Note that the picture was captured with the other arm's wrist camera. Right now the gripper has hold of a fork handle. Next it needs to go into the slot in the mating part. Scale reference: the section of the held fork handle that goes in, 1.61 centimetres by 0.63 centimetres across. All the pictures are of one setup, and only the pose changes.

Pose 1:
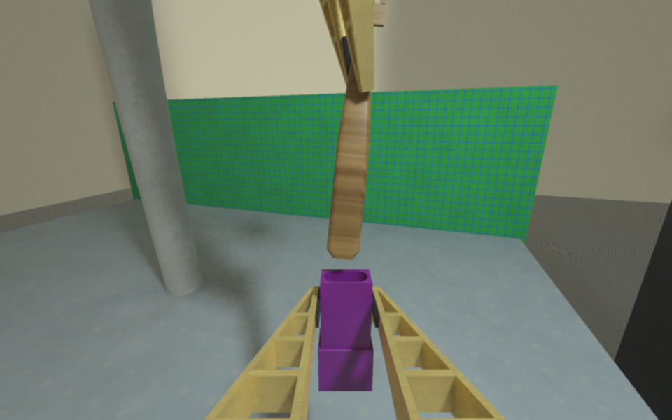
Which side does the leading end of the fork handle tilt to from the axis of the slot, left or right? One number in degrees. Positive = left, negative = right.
5
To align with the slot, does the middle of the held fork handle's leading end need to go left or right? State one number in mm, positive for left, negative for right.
-1.9
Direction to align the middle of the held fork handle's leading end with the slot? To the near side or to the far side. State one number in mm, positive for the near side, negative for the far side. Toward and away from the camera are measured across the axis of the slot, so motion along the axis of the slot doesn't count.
0.1
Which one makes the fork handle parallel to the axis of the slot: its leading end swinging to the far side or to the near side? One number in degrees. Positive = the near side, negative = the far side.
-14
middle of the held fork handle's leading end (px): (342, 258)
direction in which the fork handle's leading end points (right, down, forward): [-0.10, 1.00, 0.00]

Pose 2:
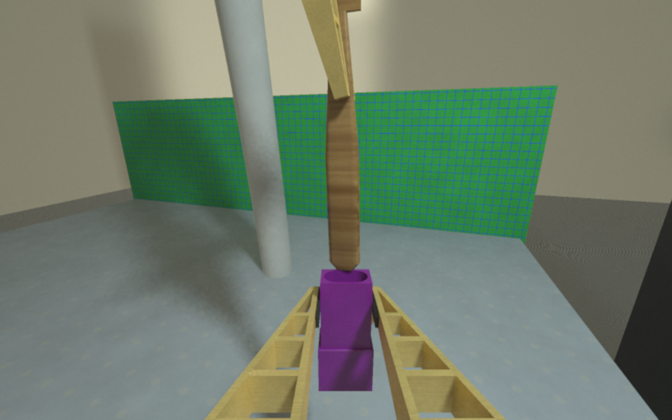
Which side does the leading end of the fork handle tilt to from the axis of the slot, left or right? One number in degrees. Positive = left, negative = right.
-2
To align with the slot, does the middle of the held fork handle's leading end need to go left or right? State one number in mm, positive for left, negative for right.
-0.6
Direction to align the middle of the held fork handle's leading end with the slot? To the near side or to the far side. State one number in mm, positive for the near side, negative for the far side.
6.7
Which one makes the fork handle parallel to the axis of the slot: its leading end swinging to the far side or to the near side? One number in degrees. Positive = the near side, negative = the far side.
2
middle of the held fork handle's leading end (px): (344, 268)
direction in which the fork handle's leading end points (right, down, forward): [0.03, 0.96, 0.27]

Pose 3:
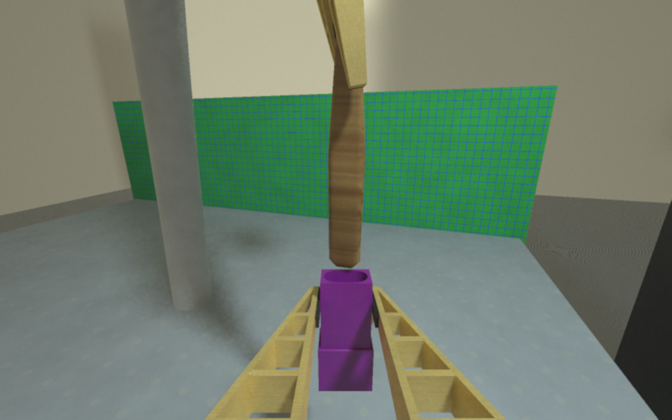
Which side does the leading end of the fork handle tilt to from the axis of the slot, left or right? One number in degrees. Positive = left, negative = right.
1
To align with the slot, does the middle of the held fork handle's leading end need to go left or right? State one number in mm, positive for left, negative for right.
-0.9
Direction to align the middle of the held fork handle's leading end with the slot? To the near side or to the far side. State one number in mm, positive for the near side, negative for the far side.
6.1
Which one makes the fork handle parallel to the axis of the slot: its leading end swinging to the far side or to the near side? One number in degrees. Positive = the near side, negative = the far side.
12
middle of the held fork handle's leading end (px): (344, 265)
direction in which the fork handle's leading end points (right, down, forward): [0.00, 0.90, 0.44]

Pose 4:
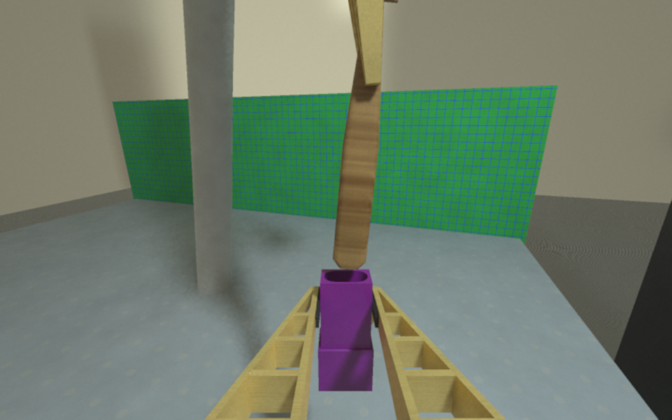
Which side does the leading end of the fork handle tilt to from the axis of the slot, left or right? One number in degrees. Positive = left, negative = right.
5
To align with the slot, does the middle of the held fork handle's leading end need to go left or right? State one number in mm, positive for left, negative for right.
1.3
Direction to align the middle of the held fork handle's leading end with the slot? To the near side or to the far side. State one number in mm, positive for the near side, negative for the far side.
-2.9
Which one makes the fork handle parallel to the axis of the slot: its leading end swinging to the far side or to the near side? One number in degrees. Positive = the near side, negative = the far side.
-3
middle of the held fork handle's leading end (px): (348, 267)
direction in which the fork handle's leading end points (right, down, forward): [-0.09, 0.98, 0.19]
